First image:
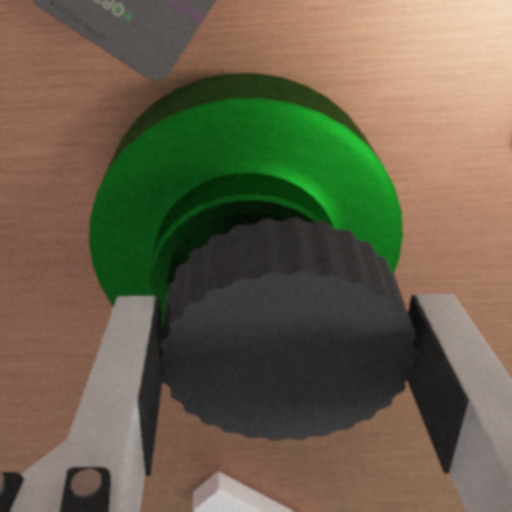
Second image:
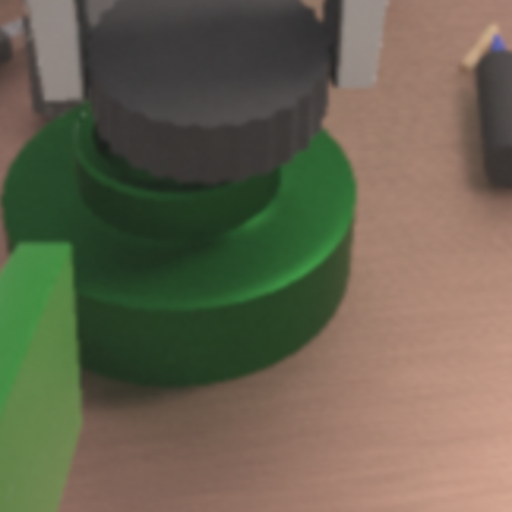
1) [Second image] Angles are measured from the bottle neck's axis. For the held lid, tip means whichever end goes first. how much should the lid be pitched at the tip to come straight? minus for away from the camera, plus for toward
+7.4°
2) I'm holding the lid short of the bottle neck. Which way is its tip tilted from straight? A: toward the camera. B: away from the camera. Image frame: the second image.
B
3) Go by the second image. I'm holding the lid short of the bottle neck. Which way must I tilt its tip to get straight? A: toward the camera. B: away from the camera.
A
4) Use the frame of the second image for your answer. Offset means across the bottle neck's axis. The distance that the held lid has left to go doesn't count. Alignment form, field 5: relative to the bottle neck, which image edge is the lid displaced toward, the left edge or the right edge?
Right edge
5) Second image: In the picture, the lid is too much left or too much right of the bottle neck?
Too much right
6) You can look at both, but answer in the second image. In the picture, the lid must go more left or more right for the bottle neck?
More left
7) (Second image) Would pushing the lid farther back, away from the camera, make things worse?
No
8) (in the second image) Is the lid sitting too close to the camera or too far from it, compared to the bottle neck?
Too close
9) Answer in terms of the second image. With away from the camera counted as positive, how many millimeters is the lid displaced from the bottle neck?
-0.8 mm
